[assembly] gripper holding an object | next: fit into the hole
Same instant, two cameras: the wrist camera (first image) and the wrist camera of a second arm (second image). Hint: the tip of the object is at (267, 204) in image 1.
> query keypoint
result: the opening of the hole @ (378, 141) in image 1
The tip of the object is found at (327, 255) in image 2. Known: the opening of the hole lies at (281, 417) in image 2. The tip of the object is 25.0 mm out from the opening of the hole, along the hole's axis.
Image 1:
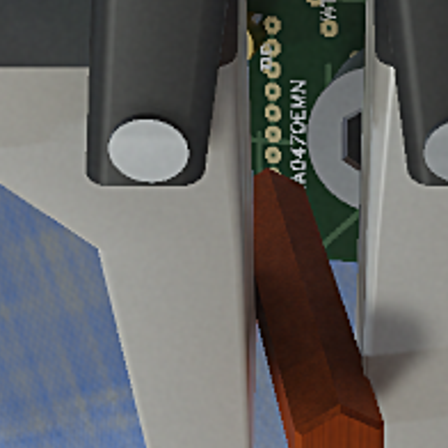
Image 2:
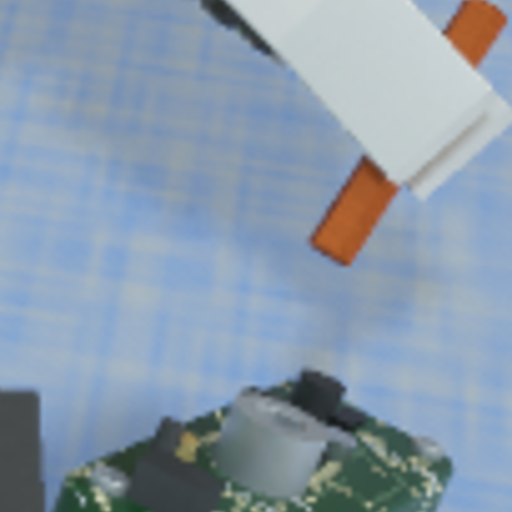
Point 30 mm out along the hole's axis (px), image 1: (310, 253)
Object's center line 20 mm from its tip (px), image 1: (299, 313)
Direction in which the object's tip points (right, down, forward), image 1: [-0.14, -0.58, 0.80]
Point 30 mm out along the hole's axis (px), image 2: (366, 225)
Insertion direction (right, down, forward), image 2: [-0.33, 0.89, 0.30]
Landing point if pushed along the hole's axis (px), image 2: (257, 416)
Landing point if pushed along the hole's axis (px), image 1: (329, 117)
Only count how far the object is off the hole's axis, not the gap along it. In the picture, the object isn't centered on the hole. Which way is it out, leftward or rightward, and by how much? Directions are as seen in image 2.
Leftward, 3.2 mm
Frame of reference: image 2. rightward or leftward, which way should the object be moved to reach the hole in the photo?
rightward
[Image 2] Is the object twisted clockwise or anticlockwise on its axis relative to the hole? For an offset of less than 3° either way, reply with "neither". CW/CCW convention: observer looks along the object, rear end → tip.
neither
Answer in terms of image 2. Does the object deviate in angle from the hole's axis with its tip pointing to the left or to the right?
Left
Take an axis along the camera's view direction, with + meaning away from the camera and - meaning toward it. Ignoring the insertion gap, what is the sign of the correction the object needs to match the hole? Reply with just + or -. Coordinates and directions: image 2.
+
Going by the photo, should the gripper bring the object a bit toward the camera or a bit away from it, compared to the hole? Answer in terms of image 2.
A bit away from the camera, 4.2 mm.
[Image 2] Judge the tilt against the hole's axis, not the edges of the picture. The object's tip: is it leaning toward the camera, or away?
toward
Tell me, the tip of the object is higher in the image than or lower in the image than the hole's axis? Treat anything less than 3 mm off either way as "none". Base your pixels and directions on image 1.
none
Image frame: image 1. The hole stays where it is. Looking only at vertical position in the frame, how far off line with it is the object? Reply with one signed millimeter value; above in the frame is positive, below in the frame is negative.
+2.0 mm
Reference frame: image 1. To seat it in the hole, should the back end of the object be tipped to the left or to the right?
left
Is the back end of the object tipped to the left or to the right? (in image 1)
right
